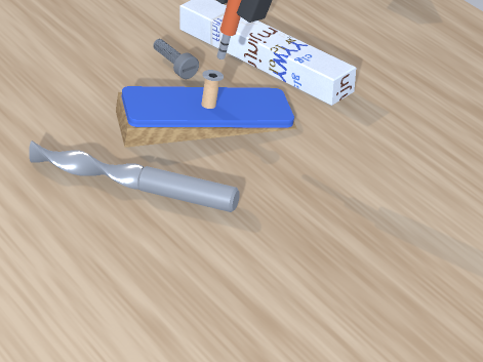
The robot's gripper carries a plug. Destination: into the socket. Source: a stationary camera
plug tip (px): (220, 57)
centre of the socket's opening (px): (213, 75)
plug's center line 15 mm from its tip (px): (228, 29)
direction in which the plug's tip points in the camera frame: [-0.24, 0.71, 0.66]
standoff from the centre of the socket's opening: 0.0100 m
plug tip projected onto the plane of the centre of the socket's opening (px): (217, 78)
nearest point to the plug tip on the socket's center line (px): (216, 55)

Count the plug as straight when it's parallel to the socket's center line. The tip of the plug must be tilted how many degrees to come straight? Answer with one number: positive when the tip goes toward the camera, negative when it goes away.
+4.7°

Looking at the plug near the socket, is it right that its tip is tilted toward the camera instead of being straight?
No

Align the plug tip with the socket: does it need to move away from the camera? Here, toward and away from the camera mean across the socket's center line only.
yes

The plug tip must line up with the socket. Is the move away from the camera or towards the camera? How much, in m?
0.0016 m away

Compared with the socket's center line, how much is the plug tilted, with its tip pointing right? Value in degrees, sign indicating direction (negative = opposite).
-6.0

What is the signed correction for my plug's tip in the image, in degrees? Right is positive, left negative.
6.0°
